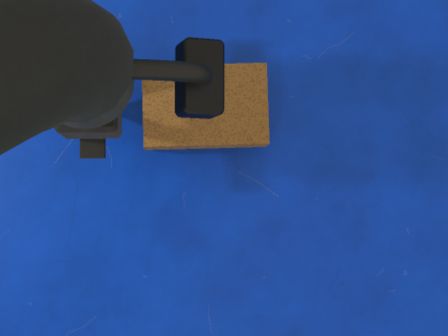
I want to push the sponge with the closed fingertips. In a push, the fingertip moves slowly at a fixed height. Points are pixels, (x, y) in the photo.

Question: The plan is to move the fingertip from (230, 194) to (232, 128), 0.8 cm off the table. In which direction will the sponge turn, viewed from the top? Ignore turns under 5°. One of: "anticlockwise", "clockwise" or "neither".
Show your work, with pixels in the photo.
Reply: In the photo, it goes mostly up.
The center of mass is at (204, 107).
The push's line passes right of the center of mass.
Pushing up, right of the center of mass, turns it counterclockwise.
Answer: anticlockwise
